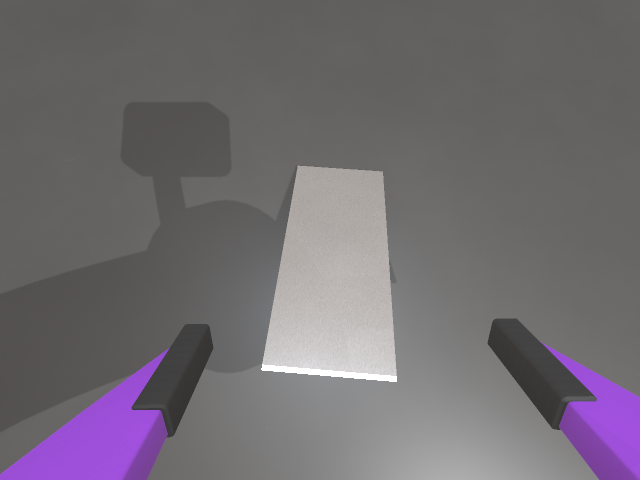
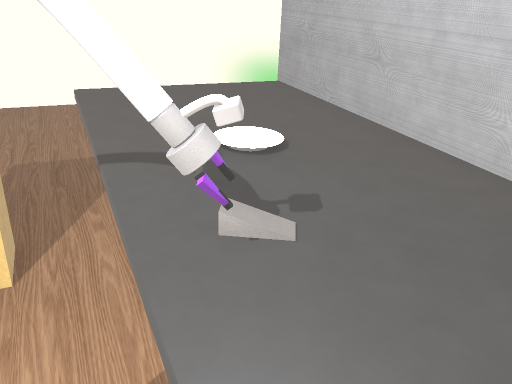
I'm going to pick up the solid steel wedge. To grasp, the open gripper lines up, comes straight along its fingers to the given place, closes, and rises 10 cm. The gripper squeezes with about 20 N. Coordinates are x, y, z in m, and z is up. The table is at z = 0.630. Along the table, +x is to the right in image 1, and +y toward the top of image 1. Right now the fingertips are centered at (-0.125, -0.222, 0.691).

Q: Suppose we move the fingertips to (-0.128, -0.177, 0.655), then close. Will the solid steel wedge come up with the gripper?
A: No.

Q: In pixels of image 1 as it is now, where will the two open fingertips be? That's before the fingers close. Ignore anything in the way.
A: (241, 241) and (426, 238)

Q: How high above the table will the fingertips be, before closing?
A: 0.025 m

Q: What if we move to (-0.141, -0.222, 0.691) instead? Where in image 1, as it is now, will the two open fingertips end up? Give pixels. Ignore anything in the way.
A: (162, 336) and (439, 331)

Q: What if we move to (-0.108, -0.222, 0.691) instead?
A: (264, 336) and (541, 331)

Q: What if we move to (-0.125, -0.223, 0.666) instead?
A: (233, 340) and (456, 335)

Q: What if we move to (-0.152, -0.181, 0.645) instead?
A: (199, 254) and (376, 251)

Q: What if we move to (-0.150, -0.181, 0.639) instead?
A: (207, 256) and (377, 253)
